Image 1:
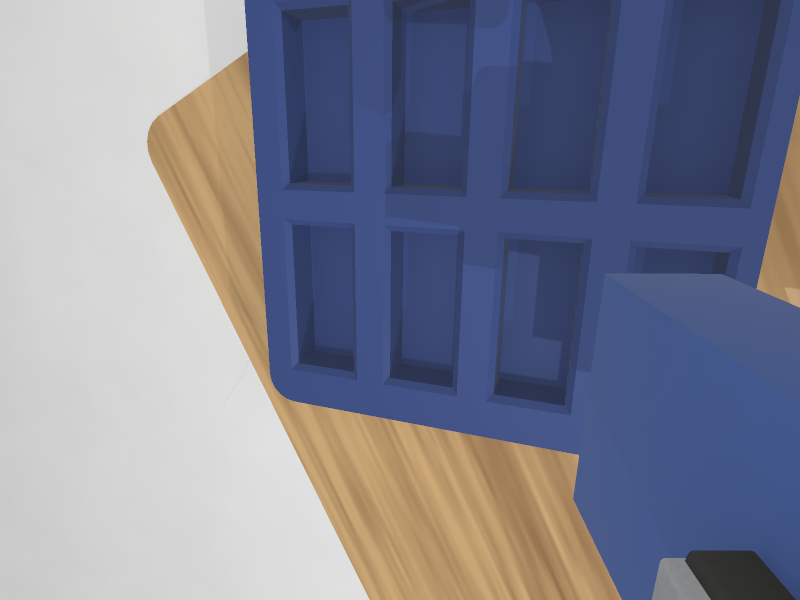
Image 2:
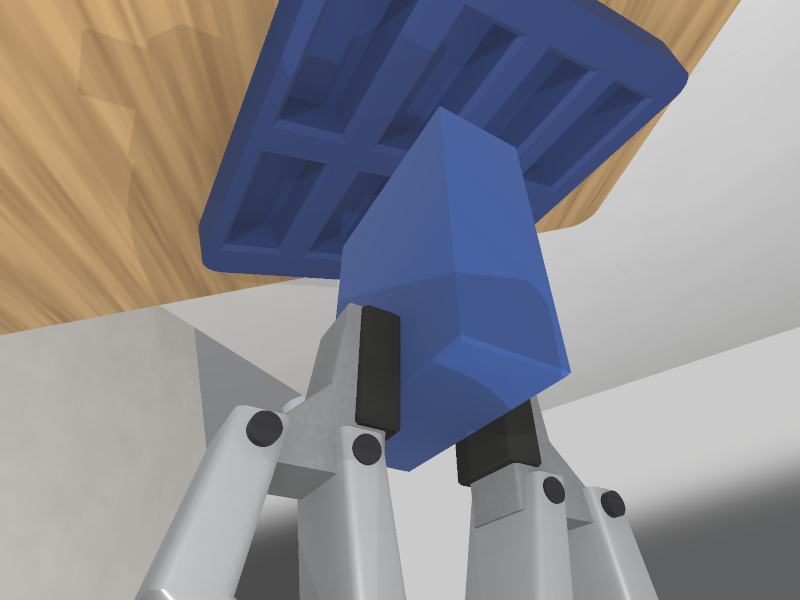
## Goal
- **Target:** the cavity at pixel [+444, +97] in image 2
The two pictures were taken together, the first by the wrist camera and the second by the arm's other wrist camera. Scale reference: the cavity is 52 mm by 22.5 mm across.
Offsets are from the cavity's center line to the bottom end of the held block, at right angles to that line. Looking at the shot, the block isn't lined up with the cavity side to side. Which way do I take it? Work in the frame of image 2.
Right
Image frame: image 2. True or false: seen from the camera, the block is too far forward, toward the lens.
True
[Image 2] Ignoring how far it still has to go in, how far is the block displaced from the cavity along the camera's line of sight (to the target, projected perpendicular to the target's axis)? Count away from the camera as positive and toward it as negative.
-16.3 mm
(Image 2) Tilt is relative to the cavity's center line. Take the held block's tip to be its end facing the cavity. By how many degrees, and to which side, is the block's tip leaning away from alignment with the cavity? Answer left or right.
11 degrees, right
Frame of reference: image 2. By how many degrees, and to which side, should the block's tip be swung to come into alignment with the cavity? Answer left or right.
11 degrees, left
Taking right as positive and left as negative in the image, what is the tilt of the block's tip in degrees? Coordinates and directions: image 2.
11°
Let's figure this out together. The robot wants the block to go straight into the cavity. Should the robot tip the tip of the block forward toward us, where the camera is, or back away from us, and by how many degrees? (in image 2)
Forward toward us, 16 degrees.
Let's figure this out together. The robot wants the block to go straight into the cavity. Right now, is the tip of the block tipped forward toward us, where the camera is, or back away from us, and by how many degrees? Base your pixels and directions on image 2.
Back away from us, 16 degrees.
